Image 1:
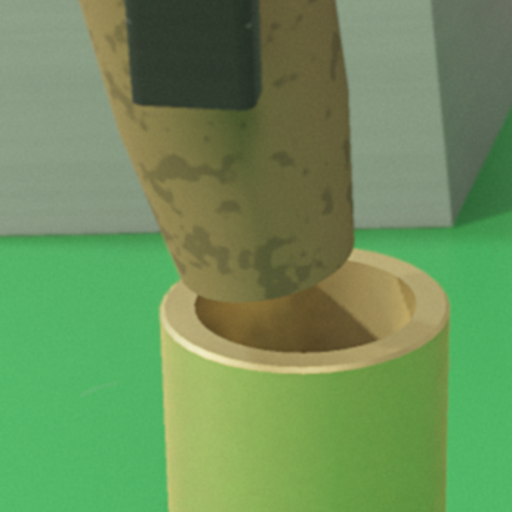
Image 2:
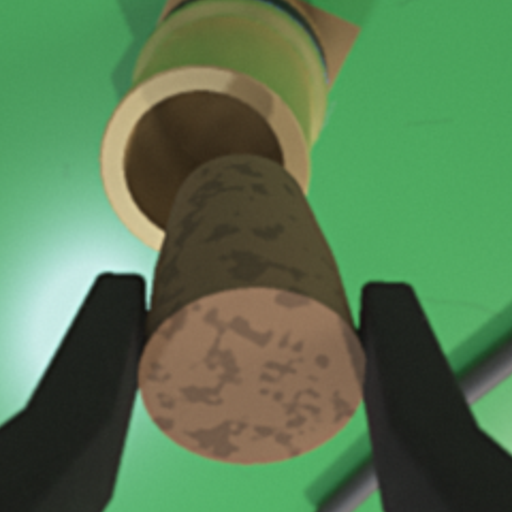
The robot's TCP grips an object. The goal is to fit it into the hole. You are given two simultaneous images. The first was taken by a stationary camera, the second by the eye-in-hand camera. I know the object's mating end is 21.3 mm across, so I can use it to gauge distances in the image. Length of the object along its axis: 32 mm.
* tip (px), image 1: (267, 254)
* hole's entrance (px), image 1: (306, 302)
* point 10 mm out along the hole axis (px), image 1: (305, 210)
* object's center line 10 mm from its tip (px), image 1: (246, 162)
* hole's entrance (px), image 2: (203, 169)
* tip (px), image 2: (240, 212)
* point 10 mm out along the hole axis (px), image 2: (194, 196)
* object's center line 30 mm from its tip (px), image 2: (251, 368)
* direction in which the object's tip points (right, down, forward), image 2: [-0.01, -0.48, 0.88]
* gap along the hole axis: 7.7 mm
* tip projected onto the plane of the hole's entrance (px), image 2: (244, 191)
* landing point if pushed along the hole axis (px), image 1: (268, 326)
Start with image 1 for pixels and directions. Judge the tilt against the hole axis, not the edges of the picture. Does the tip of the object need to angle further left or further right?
Further left
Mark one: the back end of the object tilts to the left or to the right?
left
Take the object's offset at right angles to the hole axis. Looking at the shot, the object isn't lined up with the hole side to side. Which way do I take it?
Right
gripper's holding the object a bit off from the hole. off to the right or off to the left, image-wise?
to the left
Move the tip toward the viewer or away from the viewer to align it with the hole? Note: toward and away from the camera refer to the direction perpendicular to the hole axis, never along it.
away
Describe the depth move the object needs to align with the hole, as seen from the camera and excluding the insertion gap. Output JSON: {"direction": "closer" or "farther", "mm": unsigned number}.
{"direction": "farther", "mm": 5.2}
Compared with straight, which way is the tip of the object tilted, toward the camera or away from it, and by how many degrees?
Away from the camera, 6°
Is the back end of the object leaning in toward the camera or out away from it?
toward
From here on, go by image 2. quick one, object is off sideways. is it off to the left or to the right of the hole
to the right
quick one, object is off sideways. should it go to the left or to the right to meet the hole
to the left
